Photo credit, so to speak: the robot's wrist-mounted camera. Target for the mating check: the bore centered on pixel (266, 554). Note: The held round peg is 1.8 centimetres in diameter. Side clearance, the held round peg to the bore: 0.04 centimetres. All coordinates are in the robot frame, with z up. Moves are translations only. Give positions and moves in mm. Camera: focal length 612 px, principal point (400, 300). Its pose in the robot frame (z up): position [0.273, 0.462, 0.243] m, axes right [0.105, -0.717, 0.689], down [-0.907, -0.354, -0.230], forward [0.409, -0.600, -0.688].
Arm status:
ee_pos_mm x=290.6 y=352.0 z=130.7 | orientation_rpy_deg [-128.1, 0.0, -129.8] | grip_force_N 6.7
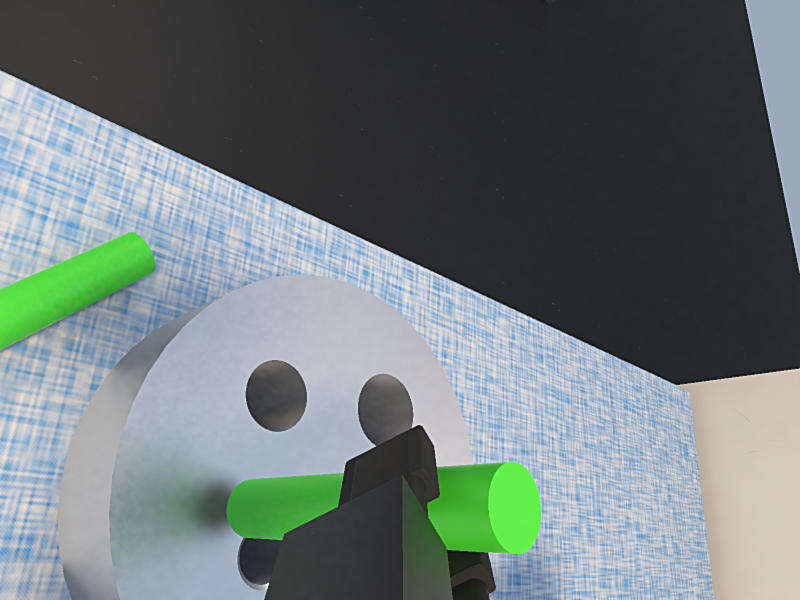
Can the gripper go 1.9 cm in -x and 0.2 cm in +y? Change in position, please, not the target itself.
x=-19.0 y=2.0 z=0.0
